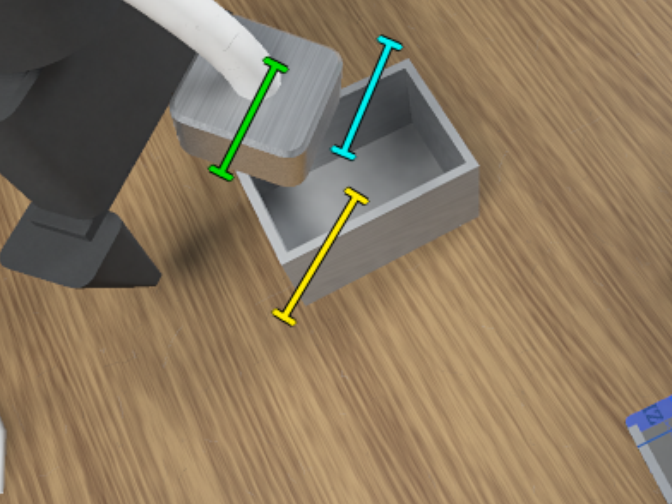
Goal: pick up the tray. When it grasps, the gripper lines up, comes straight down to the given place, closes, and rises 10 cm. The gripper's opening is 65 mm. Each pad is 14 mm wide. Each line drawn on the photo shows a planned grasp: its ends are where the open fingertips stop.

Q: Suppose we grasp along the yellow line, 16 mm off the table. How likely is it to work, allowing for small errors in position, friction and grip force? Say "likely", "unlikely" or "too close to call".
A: likely
